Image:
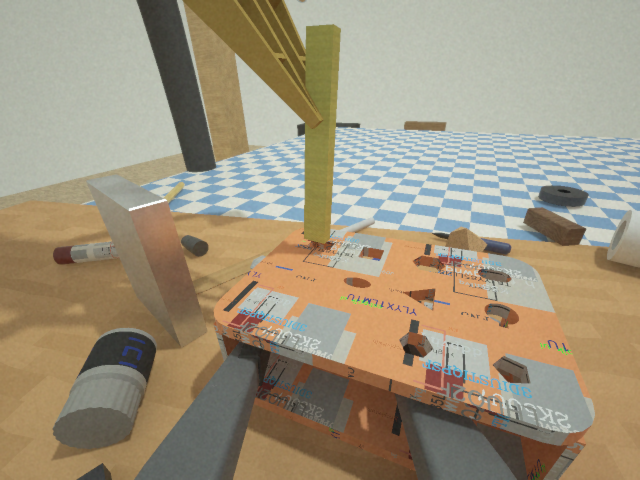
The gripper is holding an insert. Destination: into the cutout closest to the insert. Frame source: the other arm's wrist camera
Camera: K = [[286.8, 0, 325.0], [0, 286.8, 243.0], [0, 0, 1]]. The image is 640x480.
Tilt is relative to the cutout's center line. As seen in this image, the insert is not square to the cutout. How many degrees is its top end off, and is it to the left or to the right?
3.8 degrees, to the right
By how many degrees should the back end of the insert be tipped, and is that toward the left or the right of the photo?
3.8°, toward the left.
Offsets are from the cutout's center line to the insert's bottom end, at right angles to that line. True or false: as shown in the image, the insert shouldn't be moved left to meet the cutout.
True
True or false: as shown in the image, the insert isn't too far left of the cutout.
False
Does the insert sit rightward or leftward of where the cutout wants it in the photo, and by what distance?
Leftward, 2 mm
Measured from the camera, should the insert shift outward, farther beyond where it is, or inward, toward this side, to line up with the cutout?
Outward
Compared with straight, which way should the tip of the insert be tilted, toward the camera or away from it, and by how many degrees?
Away from the camera, 3.4°
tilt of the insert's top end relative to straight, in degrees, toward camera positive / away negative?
-3.4°
